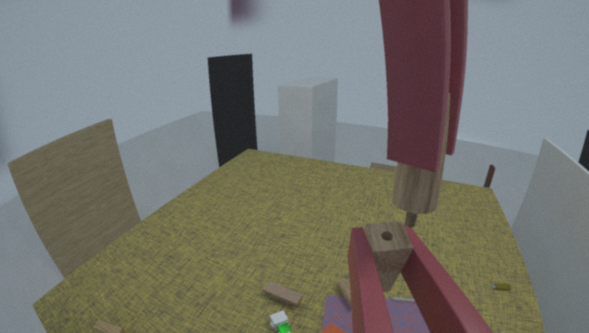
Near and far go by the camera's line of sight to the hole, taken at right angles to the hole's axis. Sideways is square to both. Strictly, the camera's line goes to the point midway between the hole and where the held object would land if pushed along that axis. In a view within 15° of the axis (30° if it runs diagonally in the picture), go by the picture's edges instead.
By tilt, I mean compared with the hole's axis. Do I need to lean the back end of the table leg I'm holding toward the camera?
Yes.
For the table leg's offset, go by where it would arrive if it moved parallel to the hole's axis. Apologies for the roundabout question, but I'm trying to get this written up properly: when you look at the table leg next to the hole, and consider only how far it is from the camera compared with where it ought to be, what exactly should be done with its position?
Move it closer to the camera
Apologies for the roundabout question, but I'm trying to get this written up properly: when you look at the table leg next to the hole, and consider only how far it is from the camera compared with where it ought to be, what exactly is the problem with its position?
It's too far from the camera
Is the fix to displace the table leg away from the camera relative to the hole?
No
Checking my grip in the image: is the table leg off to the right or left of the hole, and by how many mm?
Right, 8.9 mm
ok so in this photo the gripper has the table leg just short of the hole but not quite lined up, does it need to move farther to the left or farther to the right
farther to the left
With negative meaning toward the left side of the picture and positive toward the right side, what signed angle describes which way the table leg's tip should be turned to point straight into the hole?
-8°
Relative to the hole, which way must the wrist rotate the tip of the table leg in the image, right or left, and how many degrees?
Left, 8 degrees
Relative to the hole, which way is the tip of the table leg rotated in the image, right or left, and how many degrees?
Right, 8 degrees
